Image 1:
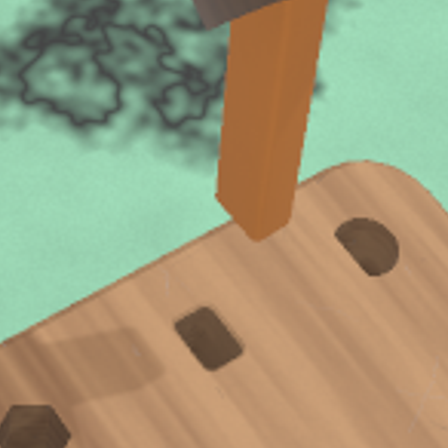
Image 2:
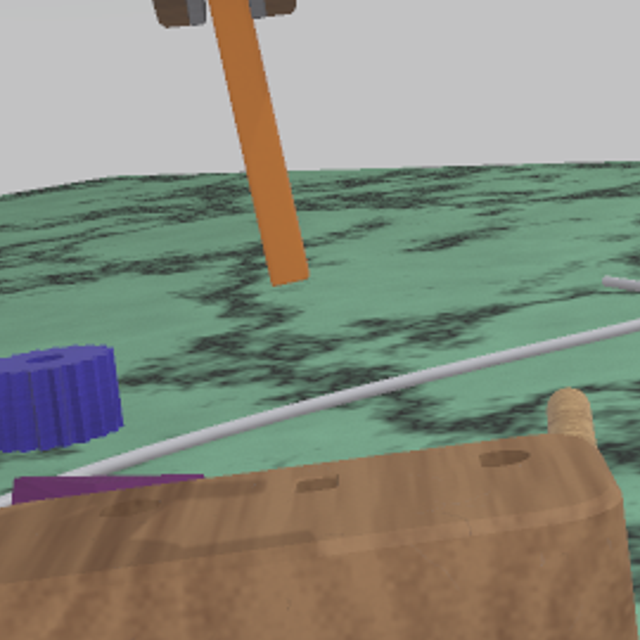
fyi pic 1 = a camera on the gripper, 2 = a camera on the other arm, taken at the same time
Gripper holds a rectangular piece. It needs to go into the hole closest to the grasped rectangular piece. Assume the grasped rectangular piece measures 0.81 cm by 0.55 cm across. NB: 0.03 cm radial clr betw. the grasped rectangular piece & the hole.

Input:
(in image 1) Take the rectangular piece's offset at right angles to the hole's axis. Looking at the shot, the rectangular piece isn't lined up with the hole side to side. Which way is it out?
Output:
Right

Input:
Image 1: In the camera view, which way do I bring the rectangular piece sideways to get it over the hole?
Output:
To the left

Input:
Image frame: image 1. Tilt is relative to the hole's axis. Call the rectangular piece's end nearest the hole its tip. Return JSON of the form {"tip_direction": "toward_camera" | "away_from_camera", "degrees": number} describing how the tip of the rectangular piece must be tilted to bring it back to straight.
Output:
{"tip_direction": "toward_camera", "degrees": 3}

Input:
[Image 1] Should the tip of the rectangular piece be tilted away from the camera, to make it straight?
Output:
No

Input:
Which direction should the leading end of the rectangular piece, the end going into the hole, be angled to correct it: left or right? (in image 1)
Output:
left

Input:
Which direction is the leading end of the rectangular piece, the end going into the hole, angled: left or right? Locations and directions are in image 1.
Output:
right
